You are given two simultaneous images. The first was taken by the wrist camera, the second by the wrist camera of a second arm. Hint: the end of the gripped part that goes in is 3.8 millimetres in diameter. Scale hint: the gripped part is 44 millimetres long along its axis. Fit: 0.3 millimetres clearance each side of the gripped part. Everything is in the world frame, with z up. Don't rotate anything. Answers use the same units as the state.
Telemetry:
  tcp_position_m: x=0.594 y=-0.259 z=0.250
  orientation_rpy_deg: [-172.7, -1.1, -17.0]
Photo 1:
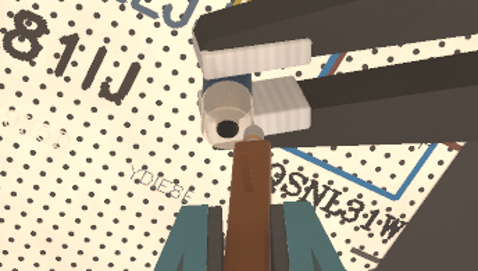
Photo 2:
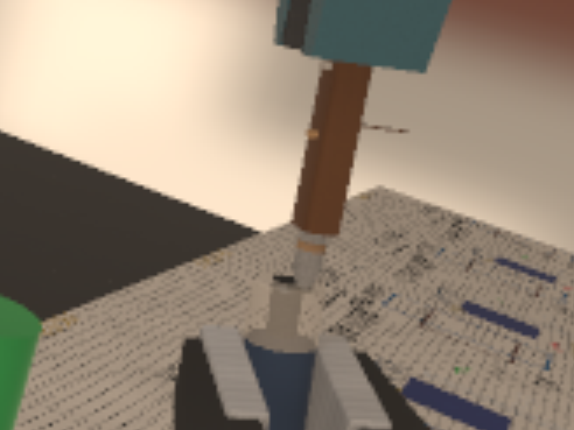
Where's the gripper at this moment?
x=0.594 y=-0.259 z=0.250
